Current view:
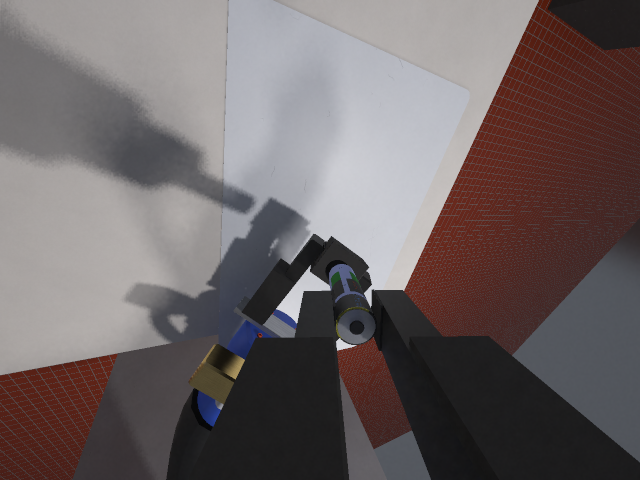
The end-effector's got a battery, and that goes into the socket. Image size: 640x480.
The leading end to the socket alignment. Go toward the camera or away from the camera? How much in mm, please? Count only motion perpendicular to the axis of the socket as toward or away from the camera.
away, 2.6 mm
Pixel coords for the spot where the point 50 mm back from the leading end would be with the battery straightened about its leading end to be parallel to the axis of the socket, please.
(351,307)
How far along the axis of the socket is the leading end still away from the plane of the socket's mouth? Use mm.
Hard to tell from this far: about 8 to 27 mm. A closer look would help.
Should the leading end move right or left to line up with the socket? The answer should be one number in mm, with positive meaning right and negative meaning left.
-2.1
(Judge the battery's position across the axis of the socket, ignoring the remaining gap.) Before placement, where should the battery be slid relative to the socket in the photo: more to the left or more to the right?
It should be slid more to the left.
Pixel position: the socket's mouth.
(337,271)
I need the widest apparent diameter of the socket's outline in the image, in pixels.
24 px
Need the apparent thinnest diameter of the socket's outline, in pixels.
23 px
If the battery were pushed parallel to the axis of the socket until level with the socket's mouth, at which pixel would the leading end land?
(338,267)
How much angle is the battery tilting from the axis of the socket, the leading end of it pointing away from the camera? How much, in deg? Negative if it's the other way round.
-2
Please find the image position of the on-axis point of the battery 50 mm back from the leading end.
(351,310)
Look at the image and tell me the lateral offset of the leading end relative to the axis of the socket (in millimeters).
3.3 mm
